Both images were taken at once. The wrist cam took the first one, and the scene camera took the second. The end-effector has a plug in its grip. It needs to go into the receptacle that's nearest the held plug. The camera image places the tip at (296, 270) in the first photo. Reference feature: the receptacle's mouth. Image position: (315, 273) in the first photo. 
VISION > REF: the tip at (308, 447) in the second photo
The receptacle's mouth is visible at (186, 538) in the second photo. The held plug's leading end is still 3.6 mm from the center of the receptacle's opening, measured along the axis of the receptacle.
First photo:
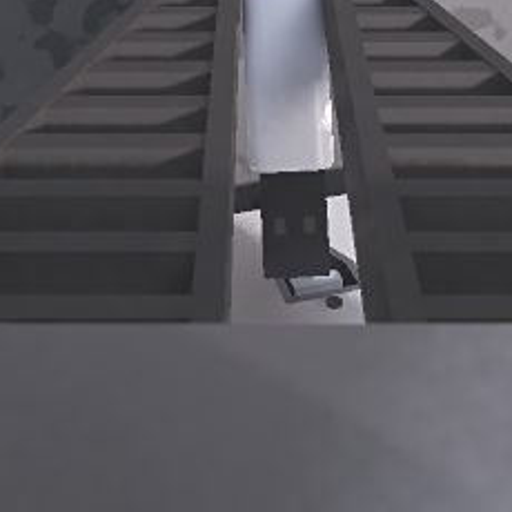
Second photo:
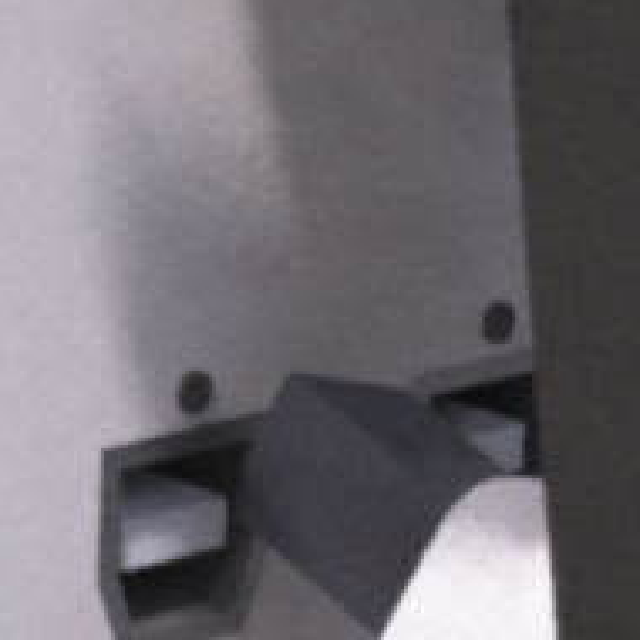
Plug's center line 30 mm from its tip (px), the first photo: (283, 14)
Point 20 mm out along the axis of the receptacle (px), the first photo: (311, 118)
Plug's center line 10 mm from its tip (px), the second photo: (452, 567)
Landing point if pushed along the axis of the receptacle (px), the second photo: (251, 429)
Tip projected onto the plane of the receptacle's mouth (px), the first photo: (297, 298)
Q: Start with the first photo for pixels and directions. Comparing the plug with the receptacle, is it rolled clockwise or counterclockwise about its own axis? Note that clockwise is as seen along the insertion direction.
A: Clockwise
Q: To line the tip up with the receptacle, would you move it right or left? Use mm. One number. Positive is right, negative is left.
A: 2.4
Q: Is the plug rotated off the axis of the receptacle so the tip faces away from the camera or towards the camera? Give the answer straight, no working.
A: Towards
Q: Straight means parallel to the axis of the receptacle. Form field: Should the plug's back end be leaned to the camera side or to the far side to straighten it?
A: The back end should be leaned 18° to the camera side.
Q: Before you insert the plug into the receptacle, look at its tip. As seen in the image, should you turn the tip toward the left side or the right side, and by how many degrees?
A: The left side, 2 degrees
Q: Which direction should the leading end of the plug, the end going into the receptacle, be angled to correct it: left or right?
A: left
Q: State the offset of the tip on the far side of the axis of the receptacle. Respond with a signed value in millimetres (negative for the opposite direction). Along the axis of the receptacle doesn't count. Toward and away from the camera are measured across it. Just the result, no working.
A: -5.3
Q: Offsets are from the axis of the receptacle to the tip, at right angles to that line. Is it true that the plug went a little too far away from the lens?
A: No
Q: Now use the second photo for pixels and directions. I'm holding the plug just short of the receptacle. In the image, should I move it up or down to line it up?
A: down
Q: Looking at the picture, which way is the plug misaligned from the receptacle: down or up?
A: Up
